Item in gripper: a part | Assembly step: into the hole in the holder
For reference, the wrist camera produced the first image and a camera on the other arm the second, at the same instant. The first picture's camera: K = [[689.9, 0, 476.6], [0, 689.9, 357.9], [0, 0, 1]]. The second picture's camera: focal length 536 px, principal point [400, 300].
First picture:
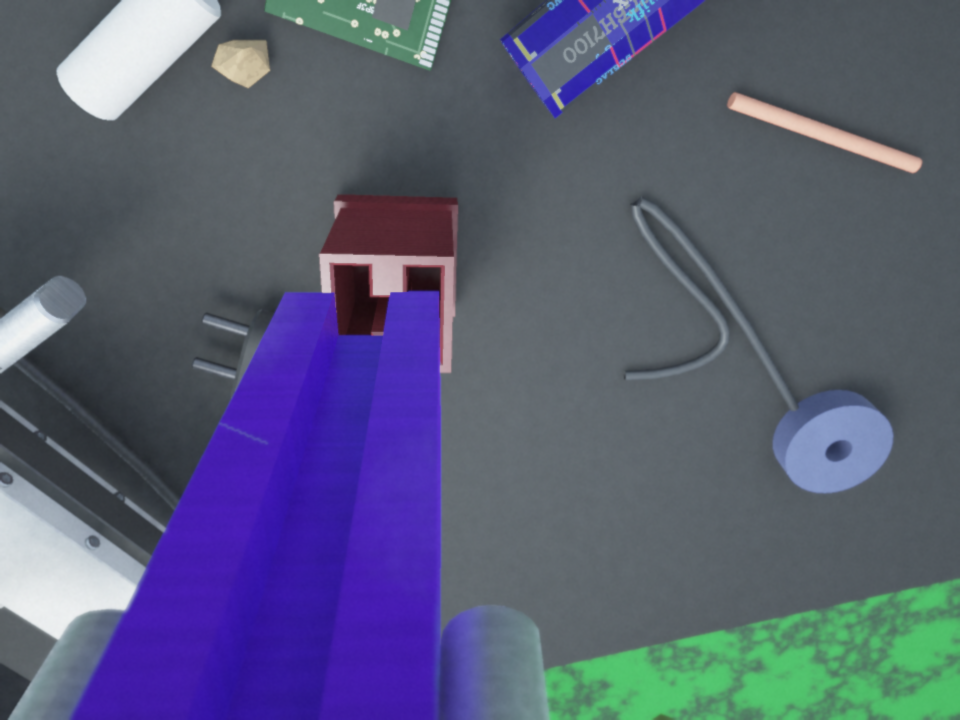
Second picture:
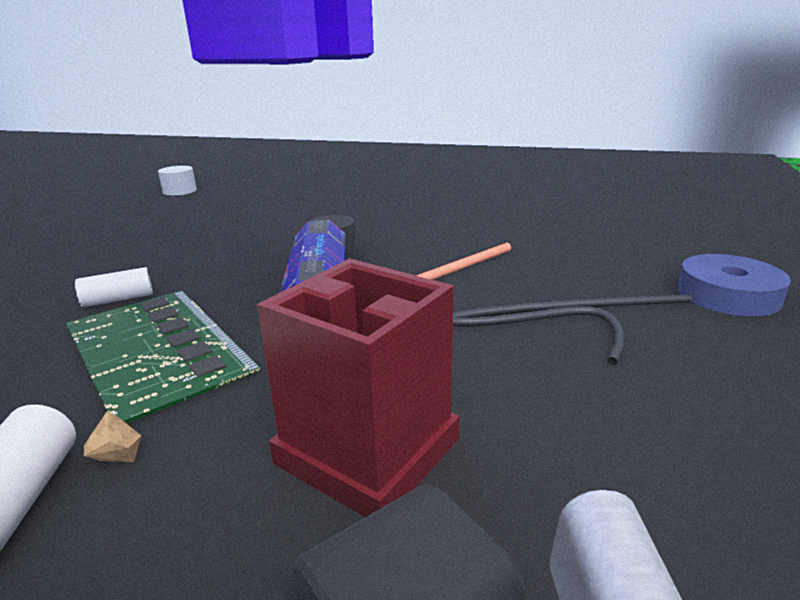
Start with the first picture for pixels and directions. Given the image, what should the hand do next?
Shift the part 3.2 mm right and 17.0 mm farther from the camera. Then push it straight in.
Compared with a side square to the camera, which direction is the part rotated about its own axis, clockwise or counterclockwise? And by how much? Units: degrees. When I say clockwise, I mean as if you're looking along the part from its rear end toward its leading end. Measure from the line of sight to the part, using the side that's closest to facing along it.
13° counterclockwise
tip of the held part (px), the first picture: [367, 356]
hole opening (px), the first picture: [388, 316]
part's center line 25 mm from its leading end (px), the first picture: [354, 424]
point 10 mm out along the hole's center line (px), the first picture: [386, 331]
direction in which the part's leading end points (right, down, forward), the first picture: [-0.05, -0.48, 0.88]
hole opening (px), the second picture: [357, 294]
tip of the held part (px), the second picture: [286, 61]
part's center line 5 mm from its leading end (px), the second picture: [283, 37]
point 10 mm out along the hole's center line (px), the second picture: [355, 259]
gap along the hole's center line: 56.6 mm
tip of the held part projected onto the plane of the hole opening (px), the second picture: [310, 280]
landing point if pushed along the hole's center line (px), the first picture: [386, 259]
